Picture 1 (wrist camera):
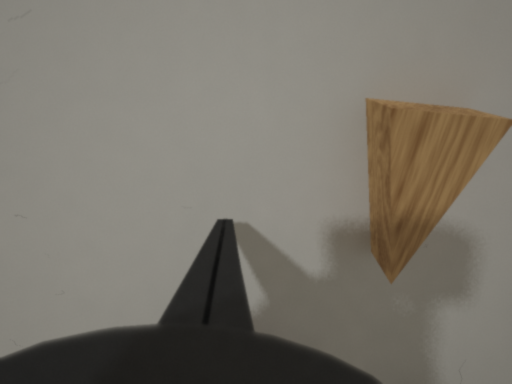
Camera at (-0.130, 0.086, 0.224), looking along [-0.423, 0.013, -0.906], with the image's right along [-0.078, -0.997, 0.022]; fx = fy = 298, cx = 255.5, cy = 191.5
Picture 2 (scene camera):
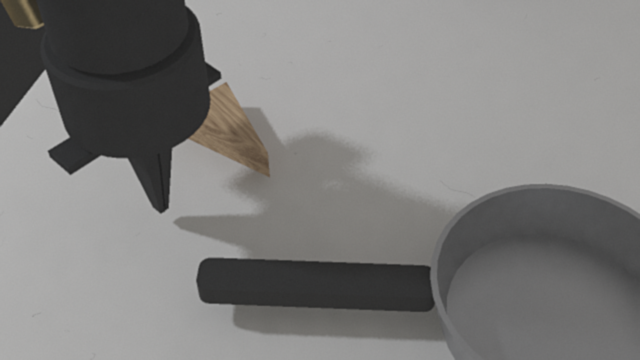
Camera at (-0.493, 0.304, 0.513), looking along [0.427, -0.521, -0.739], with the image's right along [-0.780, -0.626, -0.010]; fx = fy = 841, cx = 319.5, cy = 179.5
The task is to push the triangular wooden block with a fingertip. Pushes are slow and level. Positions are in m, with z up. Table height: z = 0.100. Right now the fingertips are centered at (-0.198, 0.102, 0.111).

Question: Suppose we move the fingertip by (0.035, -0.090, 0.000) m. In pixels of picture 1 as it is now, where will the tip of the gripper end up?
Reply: (447, 127)

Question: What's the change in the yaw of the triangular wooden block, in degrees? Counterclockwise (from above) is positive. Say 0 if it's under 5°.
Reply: -39
